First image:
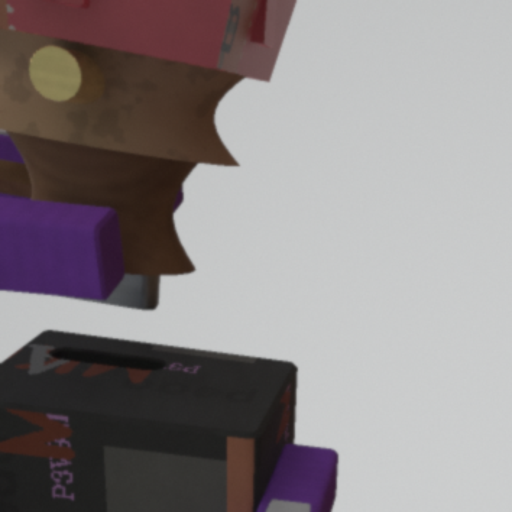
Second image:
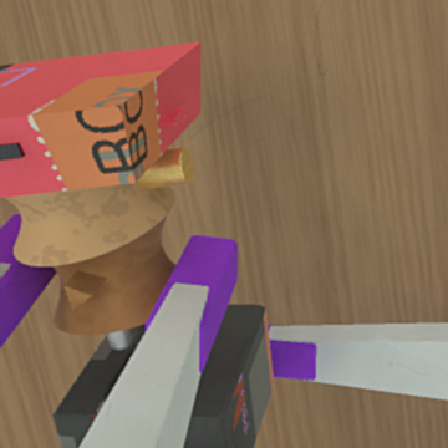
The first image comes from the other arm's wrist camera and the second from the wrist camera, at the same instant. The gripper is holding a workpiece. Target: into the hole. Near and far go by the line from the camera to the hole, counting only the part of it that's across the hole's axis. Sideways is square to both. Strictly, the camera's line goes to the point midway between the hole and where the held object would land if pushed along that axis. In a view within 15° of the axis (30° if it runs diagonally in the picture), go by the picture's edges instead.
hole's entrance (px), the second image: (129, 373)
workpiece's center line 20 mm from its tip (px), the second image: (103, 236)
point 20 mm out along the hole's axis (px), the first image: (102, 236)

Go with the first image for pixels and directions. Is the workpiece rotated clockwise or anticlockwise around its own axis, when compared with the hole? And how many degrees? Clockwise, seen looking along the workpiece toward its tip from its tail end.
0.2 degrees anticlockwise
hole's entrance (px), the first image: (108, 358)

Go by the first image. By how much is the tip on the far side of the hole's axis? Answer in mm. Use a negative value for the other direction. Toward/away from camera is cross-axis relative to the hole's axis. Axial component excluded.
-2.6
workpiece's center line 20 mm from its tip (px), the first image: (105, 167)

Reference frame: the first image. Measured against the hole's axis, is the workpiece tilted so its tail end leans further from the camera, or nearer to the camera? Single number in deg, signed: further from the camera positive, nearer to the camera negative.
6.4

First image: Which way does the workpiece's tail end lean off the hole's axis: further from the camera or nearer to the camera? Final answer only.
further
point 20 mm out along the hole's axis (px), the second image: (111, 287)
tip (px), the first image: (101, 300)

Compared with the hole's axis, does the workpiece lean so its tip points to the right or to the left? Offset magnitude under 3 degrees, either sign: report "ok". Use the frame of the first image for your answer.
left
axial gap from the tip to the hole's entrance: 10.6 mm
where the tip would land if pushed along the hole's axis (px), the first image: (105, 364)

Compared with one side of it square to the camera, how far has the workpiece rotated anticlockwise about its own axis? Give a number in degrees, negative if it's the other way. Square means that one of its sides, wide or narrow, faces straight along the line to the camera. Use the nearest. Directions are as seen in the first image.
-18.7
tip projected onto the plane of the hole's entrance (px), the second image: (143, 372)
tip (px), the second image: (134, 328)

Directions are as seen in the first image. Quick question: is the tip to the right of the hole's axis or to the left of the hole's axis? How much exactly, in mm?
0.6 mm left
